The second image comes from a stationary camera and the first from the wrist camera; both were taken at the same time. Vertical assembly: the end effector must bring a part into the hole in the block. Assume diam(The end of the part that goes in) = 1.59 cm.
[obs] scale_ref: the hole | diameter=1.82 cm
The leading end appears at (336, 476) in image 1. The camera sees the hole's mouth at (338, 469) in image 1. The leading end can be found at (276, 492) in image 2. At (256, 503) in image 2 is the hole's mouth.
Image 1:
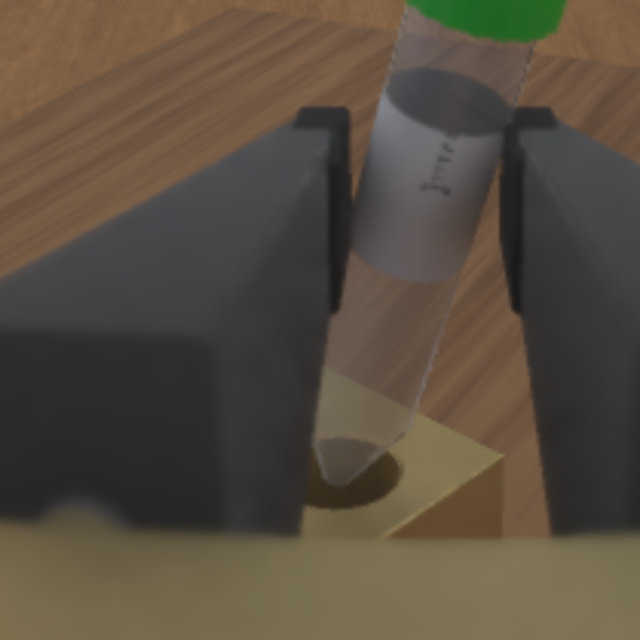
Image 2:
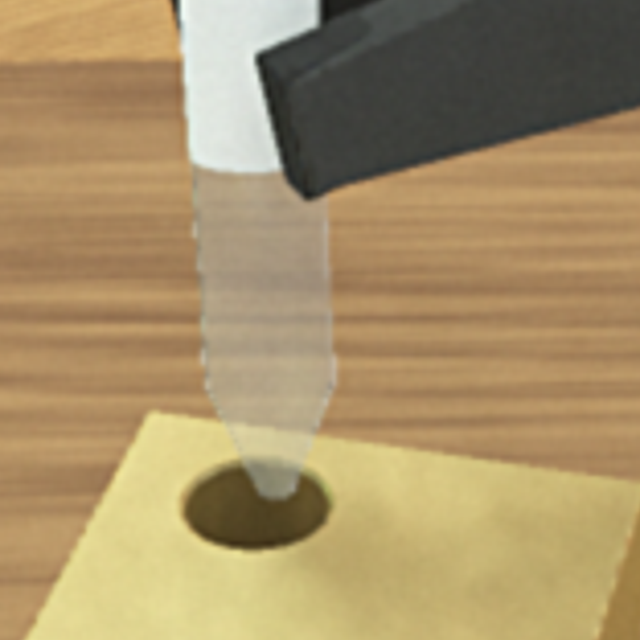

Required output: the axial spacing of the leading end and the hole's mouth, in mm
1 mm

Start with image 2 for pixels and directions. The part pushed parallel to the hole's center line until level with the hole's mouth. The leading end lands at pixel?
(276, 497)

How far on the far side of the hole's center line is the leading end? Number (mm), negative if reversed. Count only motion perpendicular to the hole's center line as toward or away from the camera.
1

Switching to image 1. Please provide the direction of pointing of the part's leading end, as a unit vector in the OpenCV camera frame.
[-0.24, 0.89, 0.39]

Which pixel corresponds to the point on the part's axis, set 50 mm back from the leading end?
(418, 202)

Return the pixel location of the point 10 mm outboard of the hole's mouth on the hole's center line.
(335, 414)

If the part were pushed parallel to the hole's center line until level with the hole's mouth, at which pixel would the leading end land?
(336, 480)

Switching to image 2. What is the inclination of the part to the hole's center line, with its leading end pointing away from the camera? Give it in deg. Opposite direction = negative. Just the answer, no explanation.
-16.2

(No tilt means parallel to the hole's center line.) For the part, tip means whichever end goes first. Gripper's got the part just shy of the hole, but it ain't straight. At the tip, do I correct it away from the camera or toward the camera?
Away

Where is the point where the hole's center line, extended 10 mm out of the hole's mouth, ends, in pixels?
(252, 438)

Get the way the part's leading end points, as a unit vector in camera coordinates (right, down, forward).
[-0.01, 0.90, 0.43]

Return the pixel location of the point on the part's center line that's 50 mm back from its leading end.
(254, 100)

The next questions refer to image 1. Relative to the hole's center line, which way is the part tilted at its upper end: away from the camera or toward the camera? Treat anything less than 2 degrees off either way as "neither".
Toward

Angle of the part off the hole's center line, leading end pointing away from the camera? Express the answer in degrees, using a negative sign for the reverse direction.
8.2
